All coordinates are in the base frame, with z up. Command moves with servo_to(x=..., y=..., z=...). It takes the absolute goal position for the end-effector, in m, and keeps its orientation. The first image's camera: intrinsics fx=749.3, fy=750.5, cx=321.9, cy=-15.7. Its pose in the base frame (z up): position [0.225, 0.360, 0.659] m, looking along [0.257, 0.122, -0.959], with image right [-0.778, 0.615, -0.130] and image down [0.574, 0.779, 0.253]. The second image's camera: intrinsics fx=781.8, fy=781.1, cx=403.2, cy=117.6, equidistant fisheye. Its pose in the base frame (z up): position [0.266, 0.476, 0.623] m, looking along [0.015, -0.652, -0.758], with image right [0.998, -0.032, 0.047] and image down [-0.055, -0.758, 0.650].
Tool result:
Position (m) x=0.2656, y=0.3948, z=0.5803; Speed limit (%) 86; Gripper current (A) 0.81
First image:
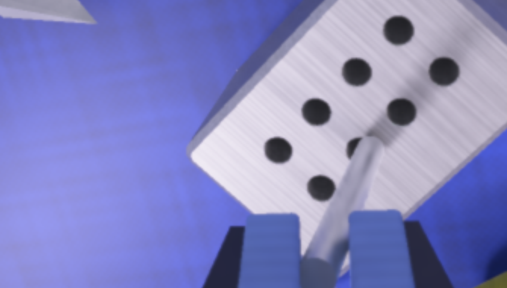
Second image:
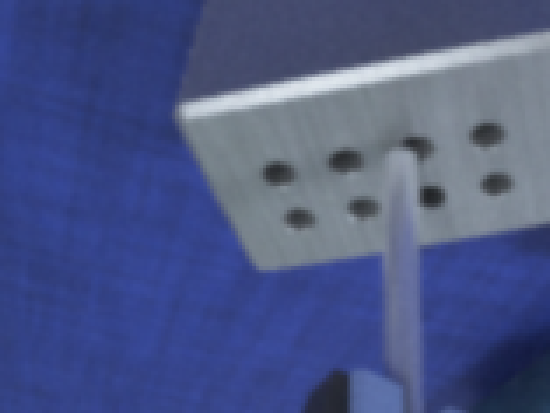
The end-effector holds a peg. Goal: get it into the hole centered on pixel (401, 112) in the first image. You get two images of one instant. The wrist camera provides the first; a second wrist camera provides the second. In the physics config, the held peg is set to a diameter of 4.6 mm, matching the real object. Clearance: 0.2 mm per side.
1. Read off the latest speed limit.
86%
